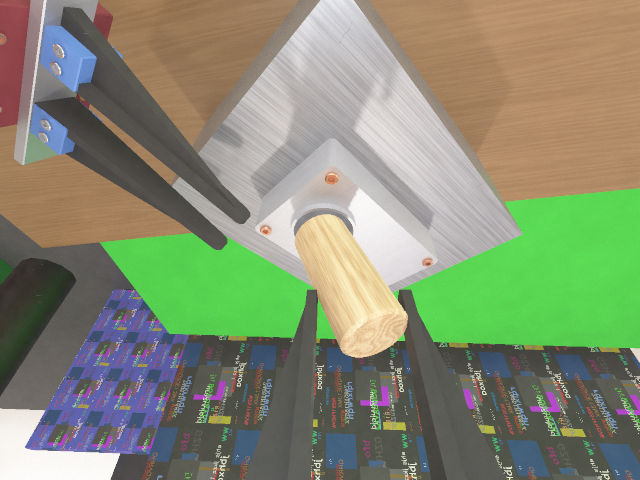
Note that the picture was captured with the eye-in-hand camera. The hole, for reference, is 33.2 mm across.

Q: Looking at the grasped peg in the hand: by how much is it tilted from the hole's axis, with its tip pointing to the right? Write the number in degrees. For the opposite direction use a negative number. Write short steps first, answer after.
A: Tip at (319, 235)
50 mm back along its center line: (360, 308)
If it were straight, that would be at (316, 323)
The difference has a component of 43.0 px to the right
At about 2.45 px/mm, that's 43.0 / 2.45 = 17.6 mm
Its back end leans asin(17.6 / 50) = 21° that way, so its tip points to the left
So: -21
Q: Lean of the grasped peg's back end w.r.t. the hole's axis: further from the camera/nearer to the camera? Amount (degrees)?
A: nearer, 8°
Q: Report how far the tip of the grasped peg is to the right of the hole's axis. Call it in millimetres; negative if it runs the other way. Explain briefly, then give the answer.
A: Tip at (319, 235), hole at (323, 232)
Gap along the axis ≈ 8.4 mm
Pushed straight in, it lands at (320, 224)
Its miss has a component of 3.5 px to the left
Scale that way ≈ 1.83 px/mm
Offset = 3.5 / 1.83 = 1.9 mm
So: -1.9
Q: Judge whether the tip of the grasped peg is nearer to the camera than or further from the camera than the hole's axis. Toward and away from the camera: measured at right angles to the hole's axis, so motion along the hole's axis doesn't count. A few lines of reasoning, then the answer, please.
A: Tip at (319, 235), hole at (323, 232)
Gap along the axis ≈ 8.4 mm
Pushed straight in, it lands at (320, 224)
Its miss has a component of 7.9 px nearer to the camera
Scale that way ≈ 1.3 px/mm
Offset = 7.9 / 1.3 = 6.1 mm
So: nearer
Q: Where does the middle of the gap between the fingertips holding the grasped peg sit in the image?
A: (357, 292)
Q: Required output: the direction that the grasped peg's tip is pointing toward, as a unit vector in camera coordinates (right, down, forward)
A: [-0.32, -0.61, 0.72]
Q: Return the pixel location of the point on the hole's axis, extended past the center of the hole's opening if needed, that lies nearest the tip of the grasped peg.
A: (323, 243)
